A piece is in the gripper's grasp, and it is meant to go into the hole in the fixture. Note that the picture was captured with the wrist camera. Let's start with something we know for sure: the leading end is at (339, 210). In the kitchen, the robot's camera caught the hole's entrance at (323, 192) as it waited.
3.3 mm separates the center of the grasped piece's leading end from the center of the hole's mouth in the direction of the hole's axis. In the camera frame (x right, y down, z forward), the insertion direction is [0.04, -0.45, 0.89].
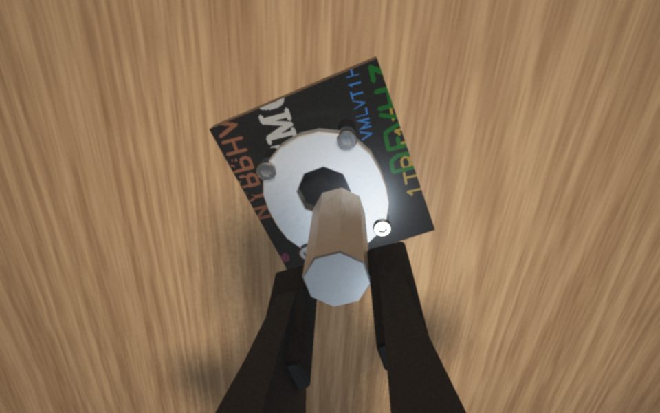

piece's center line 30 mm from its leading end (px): (337, 274)
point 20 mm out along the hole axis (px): (319, 226)
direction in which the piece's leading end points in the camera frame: [0.04, -0.45, 0.89]
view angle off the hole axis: 25°
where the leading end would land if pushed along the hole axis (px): (339, 205)
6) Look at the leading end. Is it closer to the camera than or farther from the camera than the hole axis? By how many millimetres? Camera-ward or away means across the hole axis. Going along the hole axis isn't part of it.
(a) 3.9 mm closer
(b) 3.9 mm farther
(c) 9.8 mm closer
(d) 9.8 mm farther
b
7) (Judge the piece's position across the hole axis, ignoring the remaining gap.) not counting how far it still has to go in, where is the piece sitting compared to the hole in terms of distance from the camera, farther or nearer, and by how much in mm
farther, 3.9 mm
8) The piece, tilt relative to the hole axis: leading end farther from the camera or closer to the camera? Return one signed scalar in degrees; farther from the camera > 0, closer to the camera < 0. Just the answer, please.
0
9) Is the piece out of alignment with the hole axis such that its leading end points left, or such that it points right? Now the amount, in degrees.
0°
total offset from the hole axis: 6.2 mm
